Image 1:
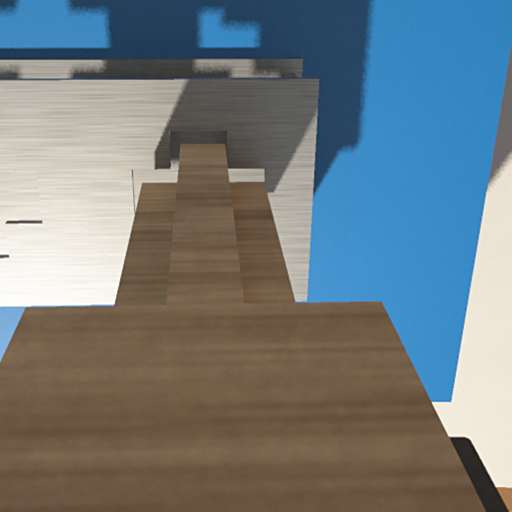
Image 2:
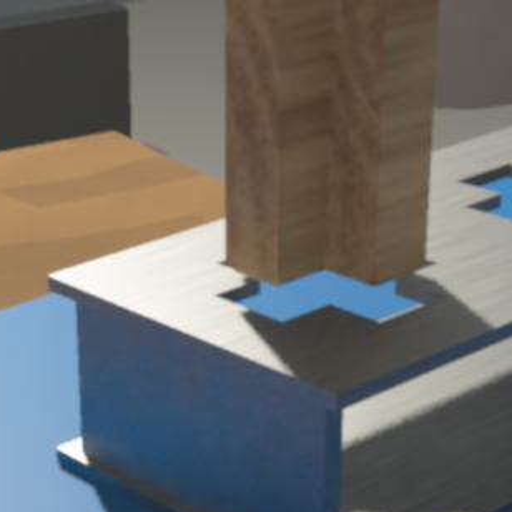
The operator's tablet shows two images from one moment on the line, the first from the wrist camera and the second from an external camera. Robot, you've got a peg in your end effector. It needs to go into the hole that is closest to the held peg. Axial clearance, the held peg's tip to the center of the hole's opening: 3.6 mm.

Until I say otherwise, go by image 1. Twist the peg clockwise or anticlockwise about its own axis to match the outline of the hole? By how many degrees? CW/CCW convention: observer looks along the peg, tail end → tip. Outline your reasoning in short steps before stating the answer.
Across its tip, its midline runs from (148, 201) to (258, 200)
Matched to the hole, that would run from (148, 201) to (258, 200)
So it's rolled about 0°
So: 0°

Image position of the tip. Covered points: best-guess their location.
(203, 200)

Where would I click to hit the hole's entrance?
(199, 195)

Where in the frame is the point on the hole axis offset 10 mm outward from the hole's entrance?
(199, 210)

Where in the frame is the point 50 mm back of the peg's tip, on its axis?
(205, 303)

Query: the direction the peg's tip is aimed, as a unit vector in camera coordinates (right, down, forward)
[-0.04, -0.43, 0.90]

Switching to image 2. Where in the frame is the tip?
(323, 256)

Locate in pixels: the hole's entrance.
(327, 279)

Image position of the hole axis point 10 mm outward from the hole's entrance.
(329, 210)

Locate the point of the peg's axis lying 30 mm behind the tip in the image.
(328, 38)

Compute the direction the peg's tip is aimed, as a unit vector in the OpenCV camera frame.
[0.05, 0.91, 0.42]

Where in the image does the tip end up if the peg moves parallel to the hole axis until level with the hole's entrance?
(322, 280)

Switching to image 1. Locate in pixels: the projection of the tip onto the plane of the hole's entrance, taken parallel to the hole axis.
(203, 195)

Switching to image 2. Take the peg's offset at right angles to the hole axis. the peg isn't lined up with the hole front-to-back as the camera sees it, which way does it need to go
back, away from the camera

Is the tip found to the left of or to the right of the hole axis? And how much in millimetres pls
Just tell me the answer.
Left, 0.7 mm

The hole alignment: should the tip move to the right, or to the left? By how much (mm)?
Right, 0.7 mm
